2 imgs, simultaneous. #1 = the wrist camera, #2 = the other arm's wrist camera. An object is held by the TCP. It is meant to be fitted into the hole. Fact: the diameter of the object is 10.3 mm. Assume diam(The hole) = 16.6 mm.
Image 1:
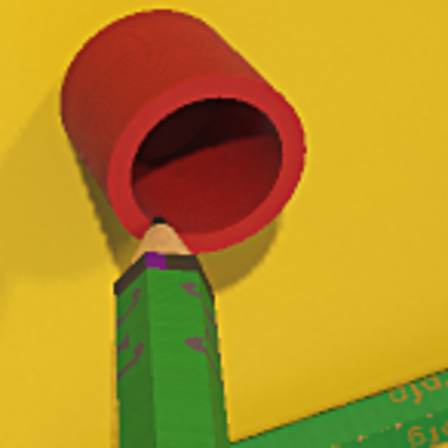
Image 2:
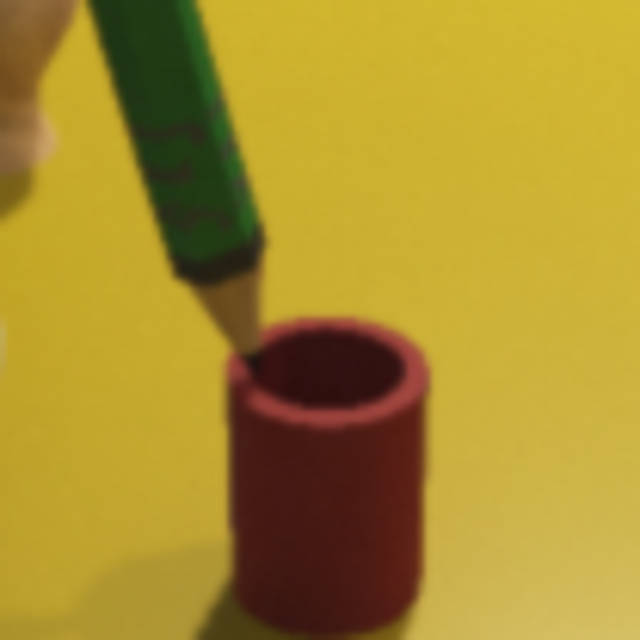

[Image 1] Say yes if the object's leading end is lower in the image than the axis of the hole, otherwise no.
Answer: yes

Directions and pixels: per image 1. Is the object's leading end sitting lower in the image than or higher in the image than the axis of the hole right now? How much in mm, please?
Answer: 6 mm lower

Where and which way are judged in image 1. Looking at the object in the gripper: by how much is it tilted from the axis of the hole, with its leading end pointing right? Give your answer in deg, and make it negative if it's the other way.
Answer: +10

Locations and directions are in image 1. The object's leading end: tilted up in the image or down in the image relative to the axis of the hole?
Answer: up
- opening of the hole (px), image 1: [205, 167]
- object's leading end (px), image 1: [158, 219]
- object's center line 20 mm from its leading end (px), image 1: [165, 320]
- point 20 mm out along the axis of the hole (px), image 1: [261, 236]
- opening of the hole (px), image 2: [327, 368]
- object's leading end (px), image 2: [256, 374]
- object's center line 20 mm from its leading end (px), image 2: [204, 207]
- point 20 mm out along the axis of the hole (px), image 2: [329, 195]
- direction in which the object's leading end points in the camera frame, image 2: [0.17, 0.84, 0.52]
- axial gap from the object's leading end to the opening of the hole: 0 mm
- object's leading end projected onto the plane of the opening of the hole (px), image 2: [256, 376]
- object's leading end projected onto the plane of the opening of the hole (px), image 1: [158, 218]
